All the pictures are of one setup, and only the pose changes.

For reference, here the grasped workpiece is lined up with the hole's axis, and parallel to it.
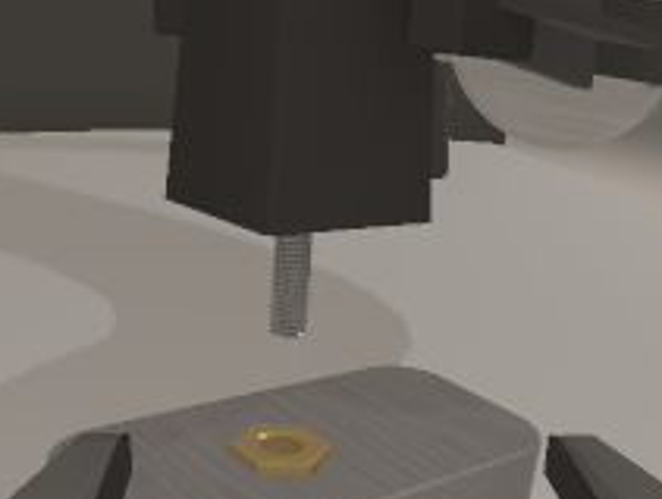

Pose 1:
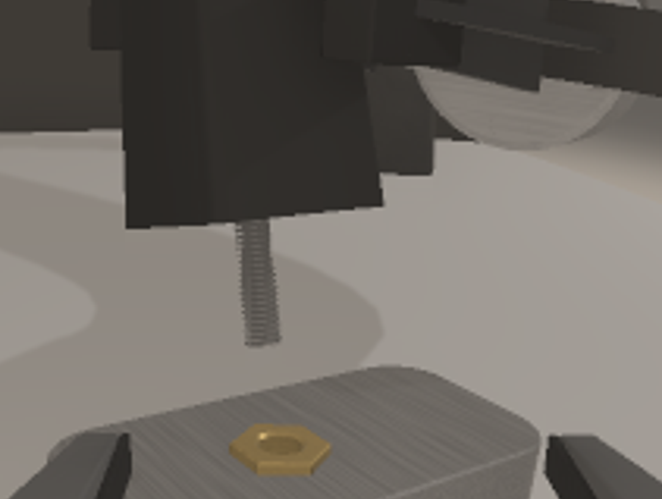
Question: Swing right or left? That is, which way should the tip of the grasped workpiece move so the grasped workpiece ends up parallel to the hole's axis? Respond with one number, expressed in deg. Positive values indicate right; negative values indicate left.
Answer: -8.4
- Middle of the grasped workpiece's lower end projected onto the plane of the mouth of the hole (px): (258, 445)
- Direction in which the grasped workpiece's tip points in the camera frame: [0.09, 0.95, 0.28]
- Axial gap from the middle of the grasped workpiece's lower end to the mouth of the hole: 1.75 cm

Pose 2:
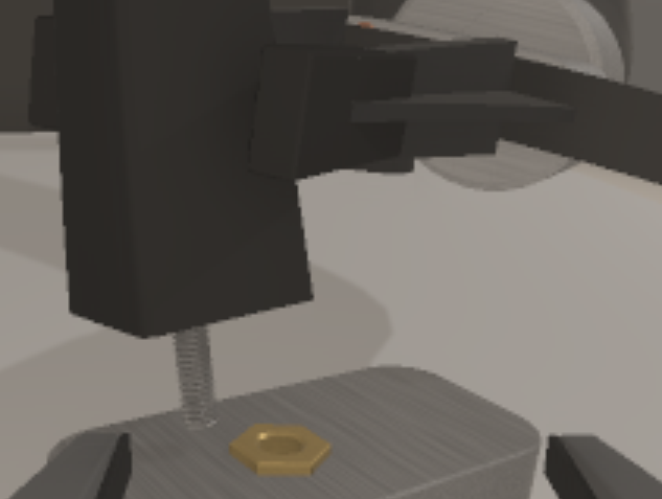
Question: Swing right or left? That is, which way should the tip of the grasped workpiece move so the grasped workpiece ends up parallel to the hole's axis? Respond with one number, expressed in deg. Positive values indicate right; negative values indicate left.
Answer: -7.7
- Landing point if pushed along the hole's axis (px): (200, 435)
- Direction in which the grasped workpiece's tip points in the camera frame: [0.08, 0.93, 0.36]
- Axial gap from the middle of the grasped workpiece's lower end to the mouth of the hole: 0.24 cm
